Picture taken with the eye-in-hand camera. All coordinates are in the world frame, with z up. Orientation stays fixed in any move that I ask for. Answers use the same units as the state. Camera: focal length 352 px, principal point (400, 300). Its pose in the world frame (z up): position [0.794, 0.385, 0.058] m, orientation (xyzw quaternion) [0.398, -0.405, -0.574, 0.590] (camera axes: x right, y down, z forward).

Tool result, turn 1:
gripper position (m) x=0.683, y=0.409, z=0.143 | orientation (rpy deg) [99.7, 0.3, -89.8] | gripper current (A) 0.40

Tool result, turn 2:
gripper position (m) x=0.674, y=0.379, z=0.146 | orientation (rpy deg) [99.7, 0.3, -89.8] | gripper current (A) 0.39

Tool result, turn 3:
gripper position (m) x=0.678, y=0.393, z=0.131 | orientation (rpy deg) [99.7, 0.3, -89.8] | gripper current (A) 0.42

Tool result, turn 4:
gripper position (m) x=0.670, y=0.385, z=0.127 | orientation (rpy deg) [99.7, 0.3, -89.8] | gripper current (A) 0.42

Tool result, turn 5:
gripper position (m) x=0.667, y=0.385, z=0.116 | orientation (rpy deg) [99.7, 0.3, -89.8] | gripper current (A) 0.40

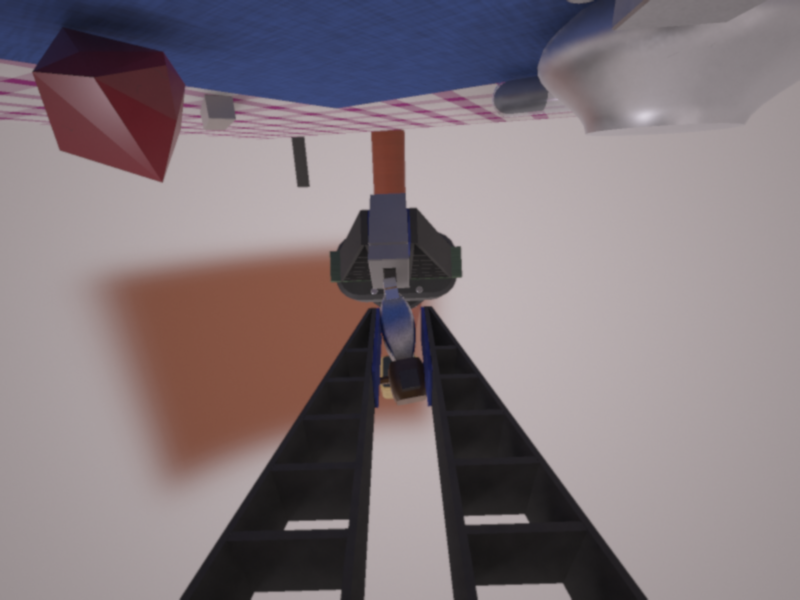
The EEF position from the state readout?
x=0.667, y=0.385, z=0.116
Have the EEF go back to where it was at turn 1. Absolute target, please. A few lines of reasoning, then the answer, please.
Now at x=0.667, y=0.385, z=0.116
Move by x=0.016, y=0.024, z=0.027
x: 0.667 + 0.016 = 0.683
y: 0.385 + 0.024 = 0.409
z: 0.116 + 0.027 = 0.143
=> x=0.683, y=0.409, z=0.143
